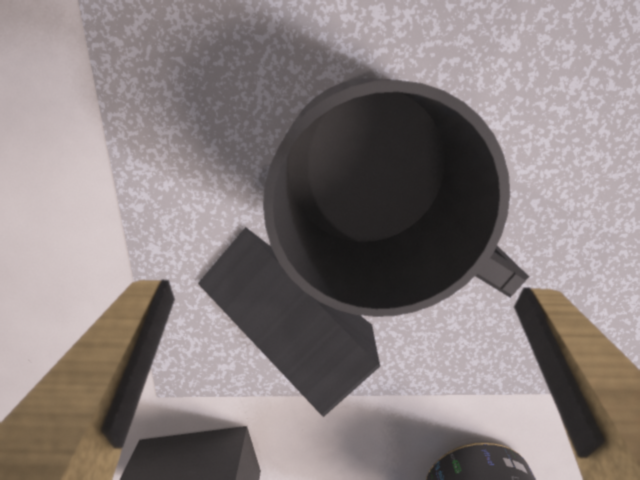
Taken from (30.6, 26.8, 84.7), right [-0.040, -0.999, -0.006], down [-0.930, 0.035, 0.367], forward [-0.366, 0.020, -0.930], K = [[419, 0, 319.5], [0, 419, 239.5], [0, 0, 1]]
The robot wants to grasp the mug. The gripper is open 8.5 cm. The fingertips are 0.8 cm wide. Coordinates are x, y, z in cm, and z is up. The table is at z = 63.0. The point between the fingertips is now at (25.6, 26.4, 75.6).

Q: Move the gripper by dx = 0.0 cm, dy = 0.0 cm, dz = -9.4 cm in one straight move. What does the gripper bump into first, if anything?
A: The mug

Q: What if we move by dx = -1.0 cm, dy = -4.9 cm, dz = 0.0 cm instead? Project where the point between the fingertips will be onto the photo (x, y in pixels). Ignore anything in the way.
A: (538, 319)

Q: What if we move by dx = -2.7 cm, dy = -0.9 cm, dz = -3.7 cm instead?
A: (367, 308)

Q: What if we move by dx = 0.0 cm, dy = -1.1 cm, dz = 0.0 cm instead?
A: (390, 290)
